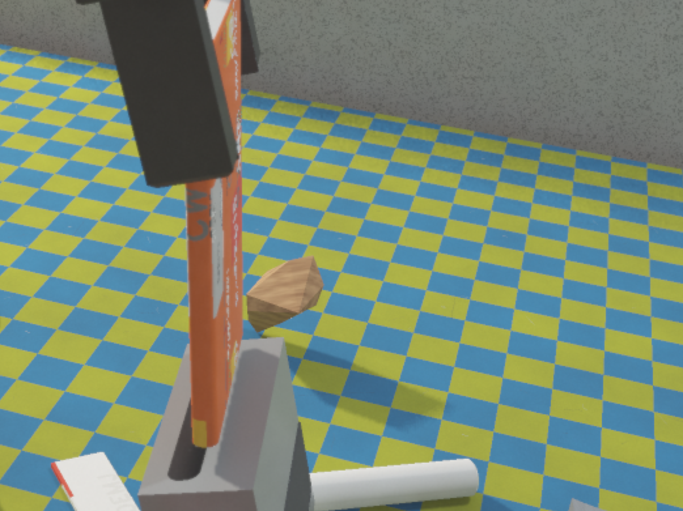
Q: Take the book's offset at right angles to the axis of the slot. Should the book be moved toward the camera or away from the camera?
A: toward the camera
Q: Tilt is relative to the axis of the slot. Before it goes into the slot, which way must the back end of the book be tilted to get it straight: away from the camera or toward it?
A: The back end must be tilted 2° away from the camera.
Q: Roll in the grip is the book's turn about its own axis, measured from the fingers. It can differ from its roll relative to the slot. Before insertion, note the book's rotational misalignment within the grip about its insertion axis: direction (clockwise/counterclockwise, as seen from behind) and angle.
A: Clockwise, 2°
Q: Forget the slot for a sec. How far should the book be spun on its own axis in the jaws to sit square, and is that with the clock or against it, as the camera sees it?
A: 2 degrees against the clock
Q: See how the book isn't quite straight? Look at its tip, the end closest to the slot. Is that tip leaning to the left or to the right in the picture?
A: Left
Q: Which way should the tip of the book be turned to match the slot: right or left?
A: Right
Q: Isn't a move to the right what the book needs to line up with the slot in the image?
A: No
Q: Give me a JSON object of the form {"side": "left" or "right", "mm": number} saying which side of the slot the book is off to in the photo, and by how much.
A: {"side": "right", "mm": 6.9}
